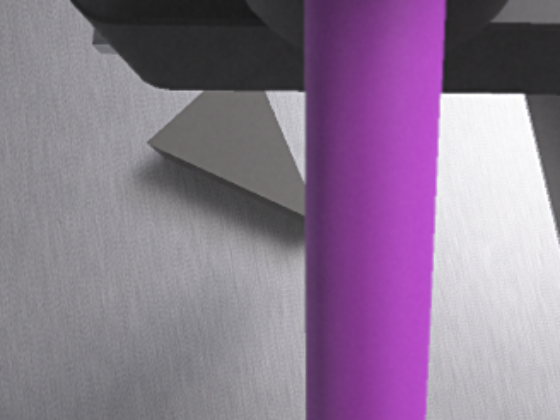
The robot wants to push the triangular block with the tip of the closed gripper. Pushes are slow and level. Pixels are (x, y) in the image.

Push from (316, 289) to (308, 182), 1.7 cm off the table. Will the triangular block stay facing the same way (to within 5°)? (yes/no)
no
